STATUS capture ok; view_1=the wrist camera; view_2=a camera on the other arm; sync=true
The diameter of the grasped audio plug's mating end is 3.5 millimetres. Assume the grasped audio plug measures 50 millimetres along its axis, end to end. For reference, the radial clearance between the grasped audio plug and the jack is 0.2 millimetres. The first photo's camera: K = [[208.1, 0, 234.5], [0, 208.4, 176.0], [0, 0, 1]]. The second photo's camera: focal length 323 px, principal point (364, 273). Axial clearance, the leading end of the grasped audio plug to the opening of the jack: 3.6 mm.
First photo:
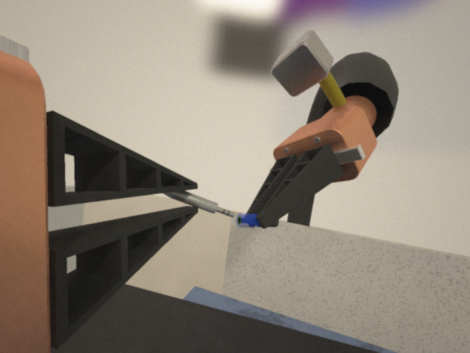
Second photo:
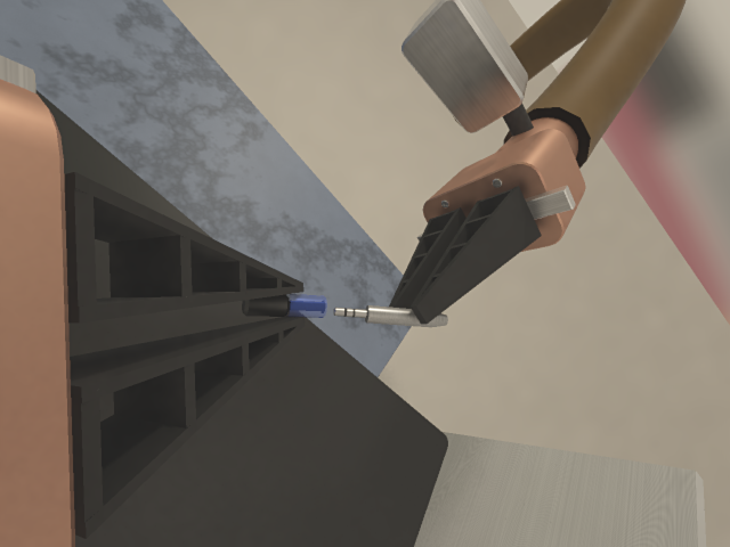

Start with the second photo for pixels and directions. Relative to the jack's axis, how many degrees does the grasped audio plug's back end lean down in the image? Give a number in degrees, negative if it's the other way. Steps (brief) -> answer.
Tip at (333, 311)
30 mm back along its center line: (403, 316)
If it were straight, that would be at (394, 313)
The difference has a component of 2.9 px down in the image
At about 2.27 px/mm, that's 2.9 / 2.27 = 1.3 mm
Its back end leans asin(1.3 / 30) = 2° that way, so its tip points up in the image
So: 2
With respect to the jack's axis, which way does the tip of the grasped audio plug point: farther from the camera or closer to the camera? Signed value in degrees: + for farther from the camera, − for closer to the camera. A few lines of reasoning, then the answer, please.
Tip at (333, 311)
30 mm back along its center line: (403, 316)
If it were straight, that would be at (394, 313)
The difference has a component of 11.4 px closer to the camera
At about 1.32 px/mm, that's 11.4 / 1.32 = 8.6 mm
Its back end leans asin(8.6 / 30) = 17° that way, so its tip points farther from the camera
So: 17
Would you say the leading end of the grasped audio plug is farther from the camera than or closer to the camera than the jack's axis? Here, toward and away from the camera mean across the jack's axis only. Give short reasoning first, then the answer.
The second photo: tip at (333, 311), jack at (322, 306)
The first photo: tip at (233, 215), jack at (239, 220)
Let g be the gap along the axis, d the offset away from the second photo's camera, and s the offset downward in the second photo
s ≈ 1.7 mm
In the second photo it looks 4.6 mm out along the axis: 0.93 g - 0.38 d = 4.6
In the first photo it looks -3.3 mm across the axis (down is positive): 1.0 d - 0.07 s = -3.3
Solving: g = 3.6 mm, d = -3.2 mm
So: Closer
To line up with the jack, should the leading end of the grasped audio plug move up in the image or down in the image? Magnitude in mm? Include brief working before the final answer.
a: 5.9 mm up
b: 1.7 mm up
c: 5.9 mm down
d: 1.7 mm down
Tip at (333, 311), jack at (322, 306)
Gap along the axis ≈ 3.6 mm
Pushed straight in, it lands at (325, 311)
Its miss has a component of 4.3 px down in the image
Scale that way ≈ 2.46 px/mm
Offset = 4.3 / 2.46 = 1.7 mm
So: b
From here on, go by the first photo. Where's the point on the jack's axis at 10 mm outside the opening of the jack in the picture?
(225, 220)
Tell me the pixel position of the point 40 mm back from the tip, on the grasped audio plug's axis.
(177, 194)
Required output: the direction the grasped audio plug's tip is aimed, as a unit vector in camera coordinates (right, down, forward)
[0.85, 0.39, 0.35]
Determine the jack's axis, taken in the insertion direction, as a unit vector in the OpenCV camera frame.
[0.88, 0.11, 0.45]
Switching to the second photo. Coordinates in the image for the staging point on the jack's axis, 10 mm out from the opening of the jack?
(344, 307)
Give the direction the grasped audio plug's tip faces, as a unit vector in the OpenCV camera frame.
[-0.97, -0.10, -0.21]
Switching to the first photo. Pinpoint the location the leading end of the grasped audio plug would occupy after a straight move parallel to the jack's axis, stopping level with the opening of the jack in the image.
(238, 215)
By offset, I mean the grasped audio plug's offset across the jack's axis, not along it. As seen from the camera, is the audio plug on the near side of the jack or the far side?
far
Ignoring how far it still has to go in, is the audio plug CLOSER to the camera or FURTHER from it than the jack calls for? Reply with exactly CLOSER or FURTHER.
FURTHER
